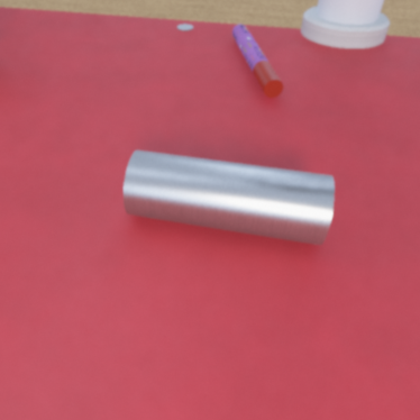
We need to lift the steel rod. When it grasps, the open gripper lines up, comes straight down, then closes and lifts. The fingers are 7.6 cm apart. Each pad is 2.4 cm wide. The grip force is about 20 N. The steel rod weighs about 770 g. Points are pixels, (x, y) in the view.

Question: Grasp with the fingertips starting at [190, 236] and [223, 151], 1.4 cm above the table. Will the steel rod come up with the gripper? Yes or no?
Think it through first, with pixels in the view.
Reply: Way in: clear.
The fingers overlap it by 2.2 cm from their tips.
Width at the pads: 3.5 cm
Once gripped, the pads press on it head-on.
Weight: about 770 g
Center of mass: [225, 195], 1.1 cm horizontally from the middle of where it's gripped
The pads can hold that.
Answer: Yes
